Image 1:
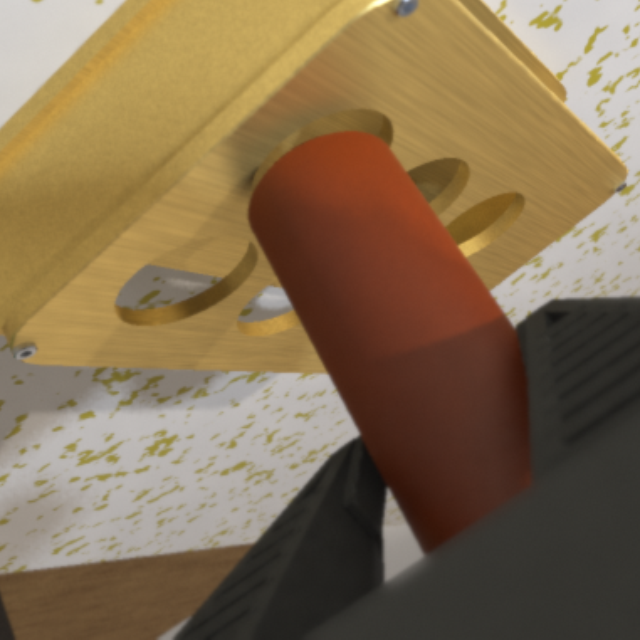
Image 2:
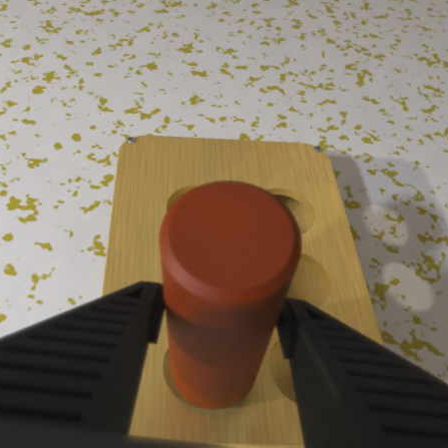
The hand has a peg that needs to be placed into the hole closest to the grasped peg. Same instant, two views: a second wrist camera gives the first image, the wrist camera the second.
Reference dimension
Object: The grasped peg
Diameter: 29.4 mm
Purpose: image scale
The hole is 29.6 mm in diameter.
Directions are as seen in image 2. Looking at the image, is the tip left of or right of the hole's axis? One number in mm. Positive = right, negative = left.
2.7

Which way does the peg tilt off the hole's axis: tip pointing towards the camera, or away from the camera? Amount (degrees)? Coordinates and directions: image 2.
away, 9°

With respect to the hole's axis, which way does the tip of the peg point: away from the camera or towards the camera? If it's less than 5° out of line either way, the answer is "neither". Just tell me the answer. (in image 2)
away

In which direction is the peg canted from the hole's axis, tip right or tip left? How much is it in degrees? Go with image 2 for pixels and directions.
right, 2°

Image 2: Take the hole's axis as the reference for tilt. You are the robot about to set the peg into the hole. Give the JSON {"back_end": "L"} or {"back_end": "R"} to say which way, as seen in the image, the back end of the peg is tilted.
{"back_end": "L"}

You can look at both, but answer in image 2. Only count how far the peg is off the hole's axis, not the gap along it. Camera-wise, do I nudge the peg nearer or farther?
farther

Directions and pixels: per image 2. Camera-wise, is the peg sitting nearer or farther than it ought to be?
nearer
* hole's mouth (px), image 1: [324, 164]
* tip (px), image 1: [319, 185]
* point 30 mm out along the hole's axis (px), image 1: [402, 292]
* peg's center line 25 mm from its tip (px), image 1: [379, 284]
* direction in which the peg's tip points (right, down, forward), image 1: [-0.48, -0.70, 0.52]
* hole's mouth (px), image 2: [205, 366]
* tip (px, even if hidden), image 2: [213, 366]
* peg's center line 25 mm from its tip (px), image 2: [217, 340]
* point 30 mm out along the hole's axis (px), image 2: [214, 321]
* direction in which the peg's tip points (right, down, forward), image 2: [-0.03, 0.56, 0.83]
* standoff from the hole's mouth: 3.8 mm
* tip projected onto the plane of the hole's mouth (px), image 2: [212, 371]
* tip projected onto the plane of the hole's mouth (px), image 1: [310, 170]
